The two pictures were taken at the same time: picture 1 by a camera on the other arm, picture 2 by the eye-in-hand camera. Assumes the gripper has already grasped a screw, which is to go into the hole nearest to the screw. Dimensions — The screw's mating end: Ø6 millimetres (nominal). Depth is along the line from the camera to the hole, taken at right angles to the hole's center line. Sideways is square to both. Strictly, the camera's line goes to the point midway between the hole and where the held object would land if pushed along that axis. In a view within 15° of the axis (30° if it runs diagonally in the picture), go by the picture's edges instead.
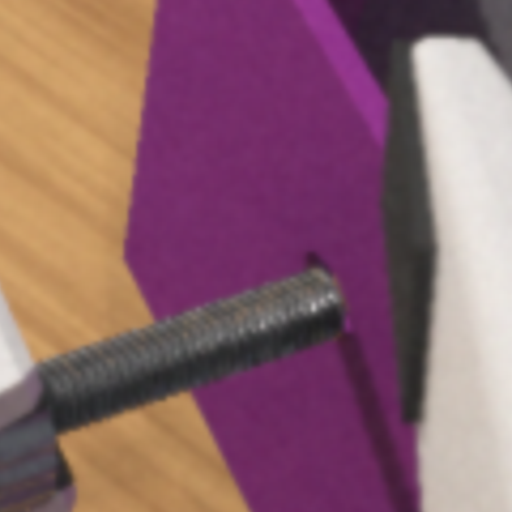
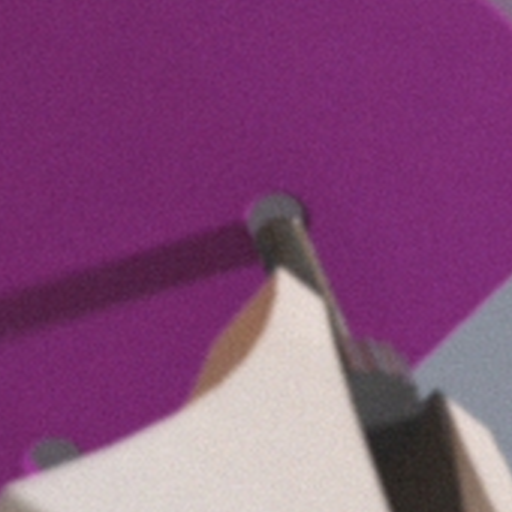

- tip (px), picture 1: [327, 303]
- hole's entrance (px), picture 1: [327, 297]
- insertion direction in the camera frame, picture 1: [0.90, -0.28, 0.33]
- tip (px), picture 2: [278, 235]
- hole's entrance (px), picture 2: [275, 222]
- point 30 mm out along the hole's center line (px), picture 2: [306, 363]
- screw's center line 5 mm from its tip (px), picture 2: [288, 260]
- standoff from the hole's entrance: 0.6 mm
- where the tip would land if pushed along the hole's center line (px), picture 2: [277, 233]
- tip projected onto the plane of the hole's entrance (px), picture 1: [333, 300]
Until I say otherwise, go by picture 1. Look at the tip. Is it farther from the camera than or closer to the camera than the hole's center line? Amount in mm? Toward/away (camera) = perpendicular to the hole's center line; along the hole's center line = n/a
closer, 1.3 mm
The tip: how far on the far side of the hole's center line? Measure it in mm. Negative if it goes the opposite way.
-1.3
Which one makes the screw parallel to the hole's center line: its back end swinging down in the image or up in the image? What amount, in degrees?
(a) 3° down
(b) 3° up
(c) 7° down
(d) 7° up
a
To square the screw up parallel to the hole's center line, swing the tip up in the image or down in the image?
up
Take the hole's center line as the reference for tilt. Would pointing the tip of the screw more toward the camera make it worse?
No
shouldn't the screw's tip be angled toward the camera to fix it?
yes
